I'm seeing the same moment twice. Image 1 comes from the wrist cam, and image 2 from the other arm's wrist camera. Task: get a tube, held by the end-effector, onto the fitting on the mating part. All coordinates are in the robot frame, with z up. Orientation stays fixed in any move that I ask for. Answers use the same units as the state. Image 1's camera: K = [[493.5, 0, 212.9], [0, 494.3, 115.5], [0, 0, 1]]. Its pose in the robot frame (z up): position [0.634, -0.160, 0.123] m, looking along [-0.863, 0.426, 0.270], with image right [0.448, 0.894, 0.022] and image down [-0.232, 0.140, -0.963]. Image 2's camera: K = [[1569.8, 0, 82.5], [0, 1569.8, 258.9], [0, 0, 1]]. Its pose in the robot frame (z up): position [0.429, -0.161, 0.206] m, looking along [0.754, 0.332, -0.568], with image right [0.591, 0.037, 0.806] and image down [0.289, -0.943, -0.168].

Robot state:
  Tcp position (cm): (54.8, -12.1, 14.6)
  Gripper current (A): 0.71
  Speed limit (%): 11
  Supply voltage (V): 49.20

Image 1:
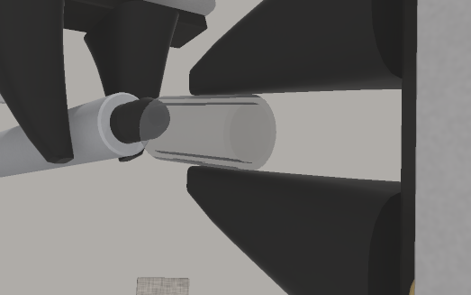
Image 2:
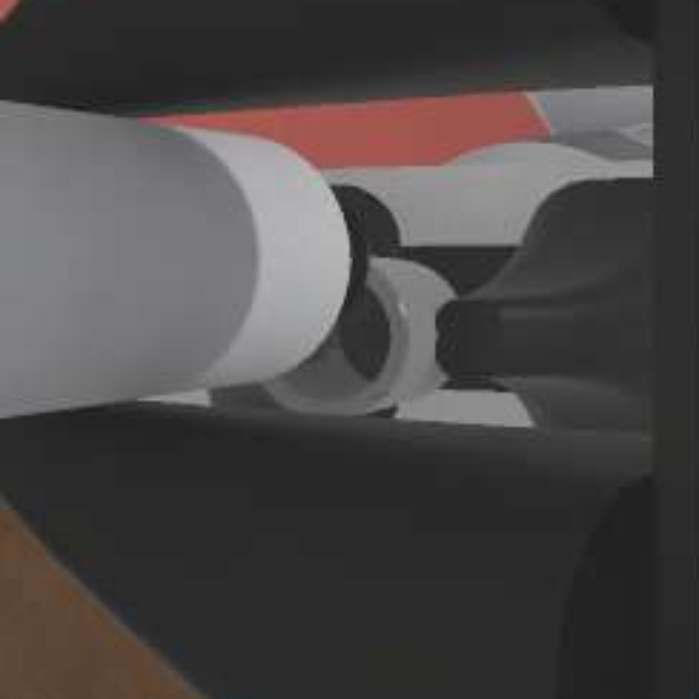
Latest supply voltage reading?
49.20 V
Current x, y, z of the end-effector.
(54.8, -12.1, 14.6)
